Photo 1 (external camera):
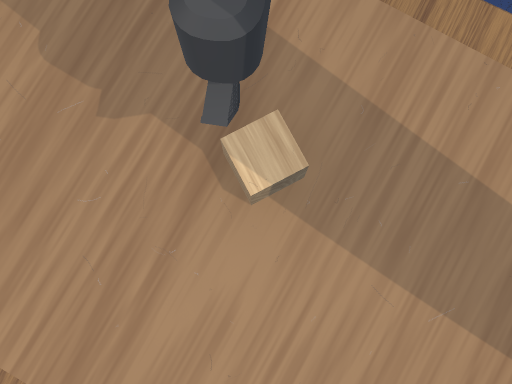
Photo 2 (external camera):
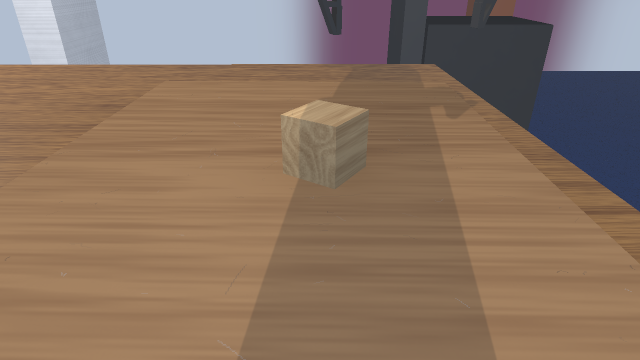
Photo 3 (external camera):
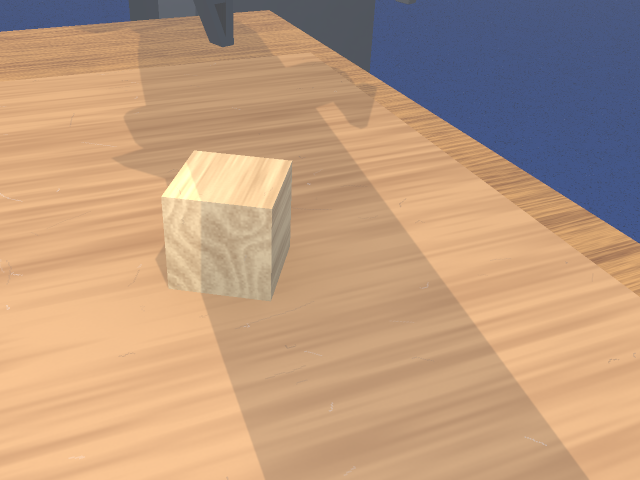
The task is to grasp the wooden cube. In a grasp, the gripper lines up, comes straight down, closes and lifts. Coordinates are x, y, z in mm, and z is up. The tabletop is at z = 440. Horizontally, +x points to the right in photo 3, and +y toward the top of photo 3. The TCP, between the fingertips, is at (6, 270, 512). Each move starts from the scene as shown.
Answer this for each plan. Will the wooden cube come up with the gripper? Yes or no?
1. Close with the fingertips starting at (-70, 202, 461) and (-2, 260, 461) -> No
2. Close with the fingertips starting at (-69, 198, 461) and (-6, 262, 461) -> No
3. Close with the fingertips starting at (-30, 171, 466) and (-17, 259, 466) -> Yes
